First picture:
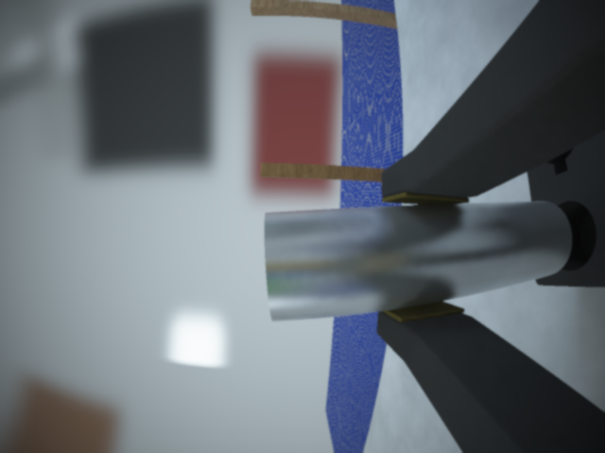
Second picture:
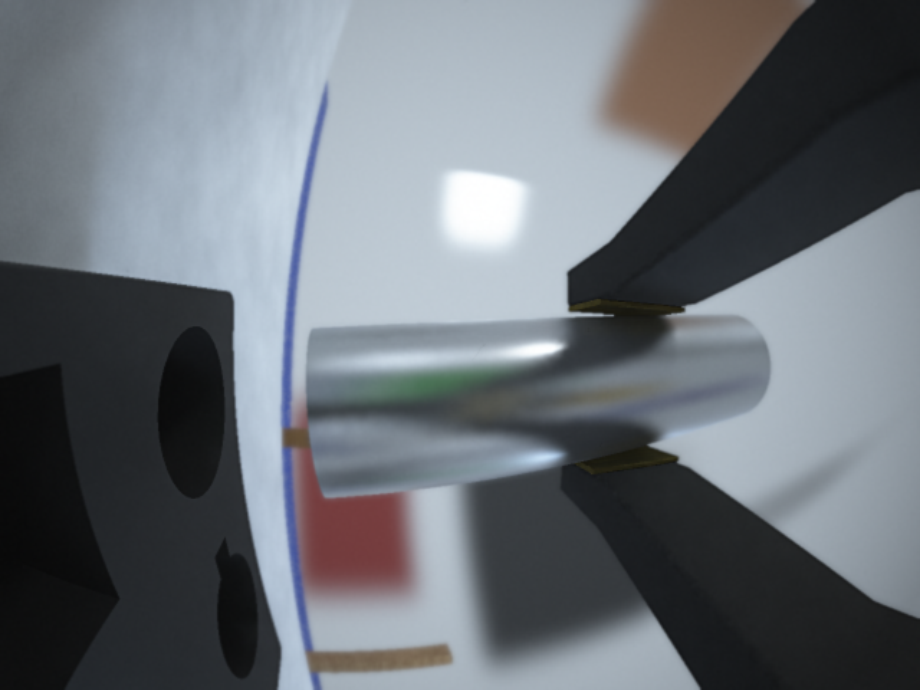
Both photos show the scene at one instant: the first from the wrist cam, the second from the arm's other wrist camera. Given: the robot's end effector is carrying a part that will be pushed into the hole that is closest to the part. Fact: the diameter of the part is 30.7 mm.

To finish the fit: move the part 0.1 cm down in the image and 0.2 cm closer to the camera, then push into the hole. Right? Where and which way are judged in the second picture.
Not yet. That move goes the wrong way. Swing the part's back end 5 degrees down in the image, pivoting on its tip. Move the part 0.1 cm down in the image and 0.2 cm farther from the camera. Then guide it straight in.

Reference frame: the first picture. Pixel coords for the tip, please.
[543, 238]

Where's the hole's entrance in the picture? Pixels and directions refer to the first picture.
[569, 235]

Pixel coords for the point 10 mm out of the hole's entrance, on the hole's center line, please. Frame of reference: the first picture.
[559, 235]

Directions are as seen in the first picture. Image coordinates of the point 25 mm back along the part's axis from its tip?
[506, 244]

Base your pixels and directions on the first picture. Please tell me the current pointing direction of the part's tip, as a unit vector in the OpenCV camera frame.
[1.00, -0.06, 0.07]

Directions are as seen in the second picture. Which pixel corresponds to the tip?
[319, 413]

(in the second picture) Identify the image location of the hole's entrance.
[197, 412]

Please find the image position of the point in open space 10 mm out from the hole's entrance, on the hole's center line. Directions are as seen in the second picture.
[244, 415]

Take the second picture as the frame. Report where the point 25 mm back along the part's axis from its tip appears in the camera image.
[453, 402]

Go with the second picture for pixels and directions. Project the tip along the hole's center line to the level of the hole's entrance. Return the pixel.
[194, 407]

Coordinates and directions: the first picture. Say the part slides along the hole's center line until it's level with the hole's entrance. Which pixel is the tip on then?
[571, 238]
